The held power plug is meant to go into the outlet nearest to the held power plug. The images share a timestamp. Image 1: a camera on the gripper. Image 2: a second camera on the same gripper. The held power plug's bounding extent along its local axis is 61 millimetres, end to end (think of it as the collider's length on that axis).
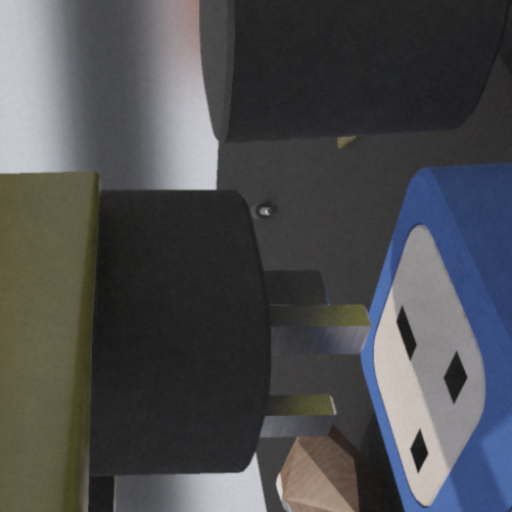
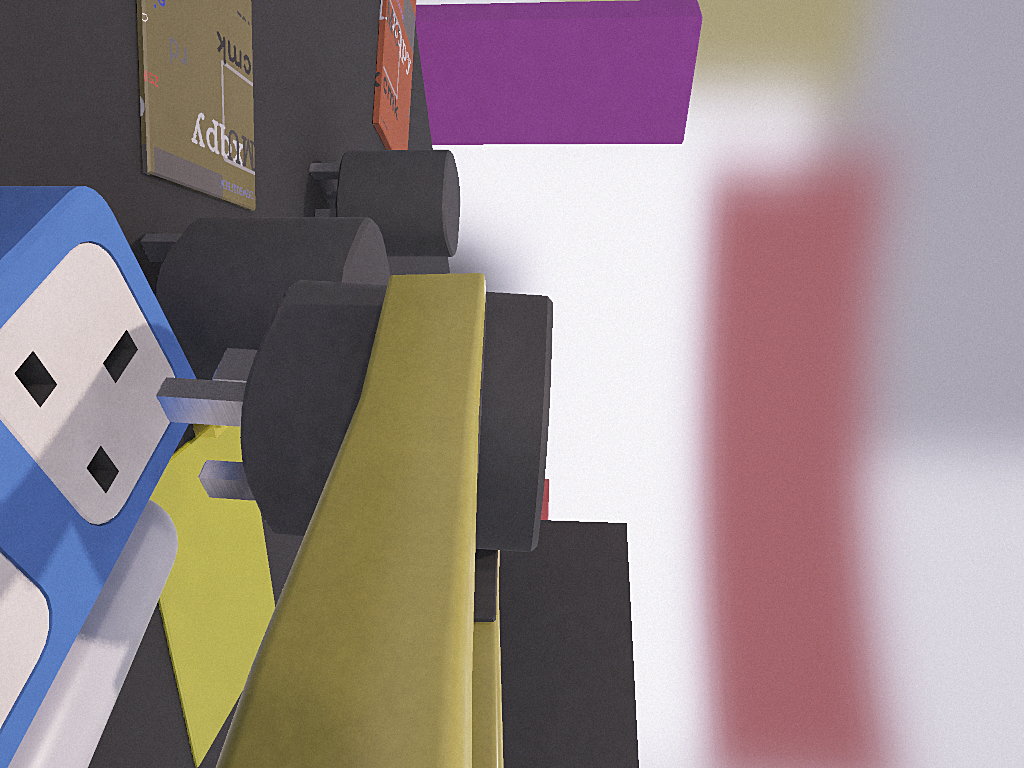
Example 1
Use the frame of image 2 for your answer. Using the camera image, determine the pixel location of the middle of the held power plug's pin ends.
(206, 400)
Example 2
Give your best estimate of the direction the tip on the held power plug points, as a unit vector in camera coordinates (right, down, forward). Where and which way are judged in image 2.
[-1.00, -0.07, 0.02]
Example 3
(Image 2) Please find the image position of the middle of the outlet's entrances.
(100, 385)
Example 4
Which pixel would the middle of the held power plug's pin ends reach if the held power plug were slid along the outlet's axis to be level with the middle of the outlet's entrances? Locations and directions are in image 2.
(129, 398)
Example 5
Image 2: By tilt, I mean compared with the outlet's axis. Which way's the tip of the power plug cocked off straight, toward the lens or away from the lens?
Toward
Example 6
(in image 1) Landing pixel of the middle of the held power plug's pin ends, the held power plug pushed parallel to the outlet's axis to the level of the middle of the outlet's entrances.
(422, 323)
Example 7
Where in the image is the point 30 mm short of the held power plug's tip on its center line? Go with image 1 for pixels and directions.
(150, 330)
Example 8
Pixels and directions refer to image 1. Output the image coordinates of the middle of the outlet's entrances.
(418, 368)
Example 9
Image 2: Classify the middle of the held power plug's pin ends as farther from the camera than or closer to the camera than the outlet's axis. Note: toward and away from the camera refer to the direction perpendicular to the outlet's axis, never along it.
farther
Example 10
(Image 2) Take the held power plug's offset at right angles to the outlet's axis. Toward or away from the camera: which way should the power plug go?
Toward the camera
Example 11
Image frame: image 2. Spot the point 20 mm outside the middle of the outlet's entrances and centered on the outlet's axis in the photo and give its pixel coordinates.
(213, 388)
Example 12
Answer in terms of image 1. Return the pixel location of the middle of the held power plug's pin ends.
(333, 328)
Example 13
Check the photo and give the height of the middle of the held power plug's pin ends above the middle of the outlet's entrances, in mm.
14.6 mm
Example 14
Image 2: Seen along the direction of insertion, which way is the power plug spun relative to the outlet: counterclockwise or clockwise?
It's spun counterclockwise.
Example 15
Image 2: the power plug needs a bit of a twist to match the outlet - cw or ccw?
cw
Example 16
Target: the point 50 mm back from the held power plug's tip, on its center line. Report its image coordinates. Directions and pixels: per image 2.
(482, 418)
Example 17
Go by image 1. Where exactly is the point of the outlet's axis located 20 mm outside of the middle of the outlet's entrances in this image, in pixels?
(299, 375)
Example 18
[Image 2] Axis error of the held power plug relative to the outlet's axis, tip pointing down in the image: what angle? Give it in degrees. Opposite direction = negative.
-3
